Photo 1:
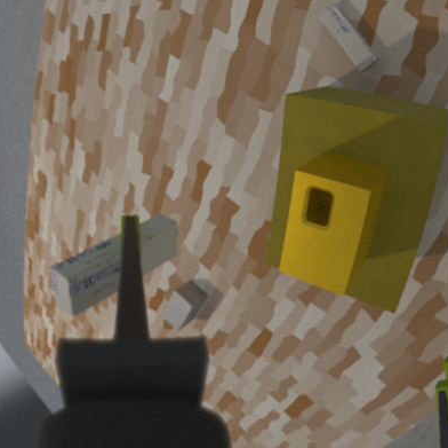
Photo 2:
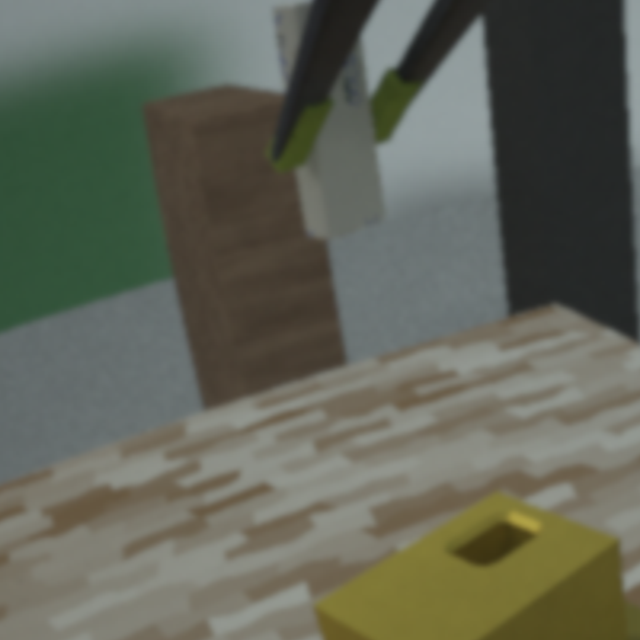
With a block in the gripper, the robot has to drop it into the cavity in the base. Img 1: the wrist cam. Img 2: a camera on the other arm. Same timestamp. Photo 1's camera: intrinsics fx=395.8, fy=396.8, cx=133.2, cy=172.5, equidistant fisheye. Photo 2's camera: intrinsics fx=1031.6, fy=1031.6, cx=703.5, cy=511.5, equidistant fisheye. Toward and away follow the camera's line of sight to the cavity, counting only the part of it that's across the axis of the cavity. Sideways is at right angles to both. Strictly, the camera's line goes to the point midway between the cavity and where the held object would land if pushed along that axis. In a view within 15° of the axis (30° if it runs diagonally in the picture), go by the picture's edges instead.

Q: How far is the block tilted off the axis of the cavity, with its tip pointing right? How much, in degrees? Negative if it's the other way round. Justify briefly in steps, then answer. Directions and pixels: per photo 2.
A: Tip at (347,227)
30 mm back along its center line: (330,118)
If it were straight, that would be at (332,117)
The difference has a component of 2.5 px left
At about 3.84 px/mm, that's 2.5 / 3.84 = 0.7 mm
Its tail end leans asin(0.7 / 30) = 1° that way, so its tip points right
=> 1

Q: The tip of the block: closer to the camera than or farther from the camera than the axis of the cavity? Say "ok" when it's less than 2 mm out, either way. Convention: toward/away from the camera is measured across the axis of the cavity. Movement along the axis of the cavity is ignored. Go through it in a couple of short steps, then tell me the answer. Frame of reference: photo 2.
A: Photo 2: tip at (347,227), cavity at (494,537)
Photo 1: tip at (167,235), cavity at (317,208)
Let g be the gap along the axis, d the offset away from photo 2's camera, and s the offset to the right in photo 2
s ≈ -26.5 mm
In photo 2 it looks 87.3 mm out along the axis: 0.85 g + 0.52 d + 0.03 s = 87.3
In photo 1 it looks -36.6 mm across the axis (down is positive): -1.0 d + 0.05 s = -36.6
Solving: g = 82.1 mm, d = 35.3 mm
=> farther

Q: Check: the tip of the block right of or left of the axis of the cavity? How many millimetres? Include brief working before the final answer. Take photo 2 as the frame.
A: Tip at (347,227), cavity at (494,537)
Gap along the axis ≈ 81.6 mm
Pushed straight in, it lands at (392,493)
Its miss has a component of 92.5 px left
Scale that way ≈ 3.49 px/mm
Offset = 92.5 / 3.49 = 26.5 mm
=> left, 26.5 mm

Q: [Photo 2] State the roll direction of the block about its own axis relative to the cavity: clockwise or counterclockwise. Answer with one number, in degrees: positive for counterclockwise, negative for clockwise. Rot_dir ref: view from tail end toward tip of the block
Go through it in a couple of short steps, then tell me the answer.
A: Across its tip, its midline runs from (318,238) to (375,216)
Matched to the cavity, that would run from (318,238) to (375,216)
So it's rolled about 0°
=> 0
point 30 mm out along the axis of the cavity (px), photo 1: (297,227)
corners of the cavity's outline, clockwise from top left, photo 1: (309,187), (332,194), (325,228), (303,221)
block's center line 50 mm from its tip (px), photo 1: (84,280)
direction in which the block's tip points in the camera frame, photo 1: [0.72, -0.27, 0.64]
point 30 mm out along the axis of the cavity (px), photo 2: (479,439)
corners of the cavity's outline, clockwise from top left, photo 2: (447,547), (502,512), (540,528), (485,564)
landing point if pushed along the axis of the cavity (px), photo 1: (253,188)
